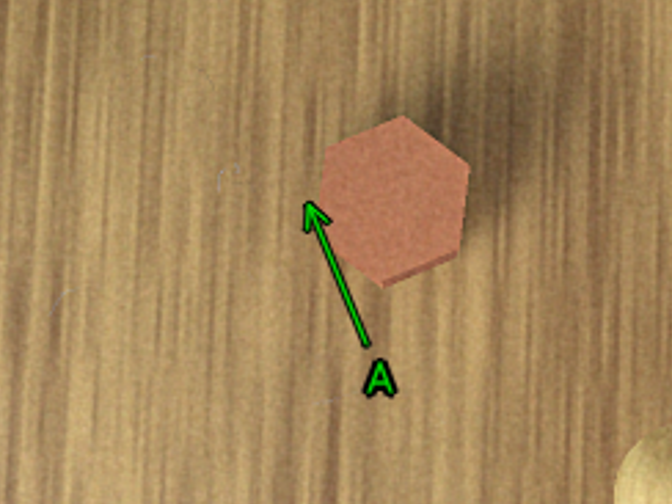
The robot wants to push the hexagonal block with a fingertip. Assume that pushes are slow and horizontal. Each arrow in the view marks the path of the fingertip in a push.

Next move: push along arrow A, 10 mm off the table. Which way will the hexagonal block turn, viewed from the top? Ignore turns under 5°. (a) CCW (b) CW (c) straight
b
